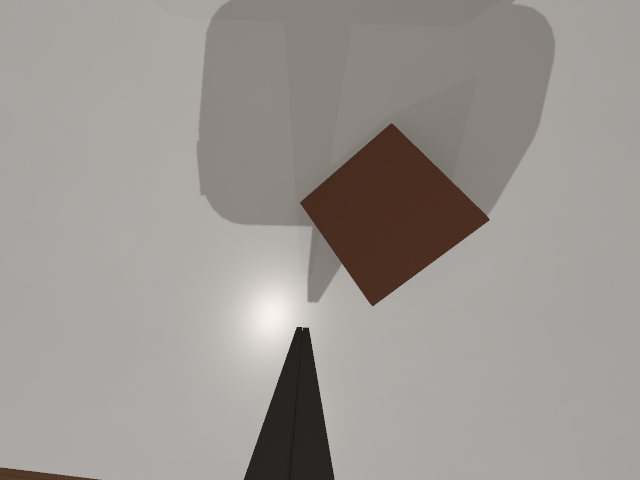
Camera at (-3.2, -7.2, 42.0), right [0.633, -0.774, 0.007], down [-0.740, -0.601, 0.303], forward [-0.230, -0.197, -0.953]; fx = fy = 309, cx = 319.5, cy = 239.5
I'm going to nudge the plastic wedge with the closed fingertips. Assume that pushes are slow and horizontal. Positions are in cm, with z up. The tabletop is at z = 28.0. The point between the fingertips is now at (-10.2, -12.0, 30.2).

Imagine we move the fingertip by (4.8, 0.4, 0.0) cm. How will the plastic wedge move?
It slides along with almost no turn.

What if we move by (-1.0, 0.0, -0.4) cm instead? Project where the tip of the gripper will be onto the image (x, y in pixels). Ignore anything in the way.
(290, 348)

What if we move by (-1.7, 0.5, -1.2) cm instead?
(274, 341)
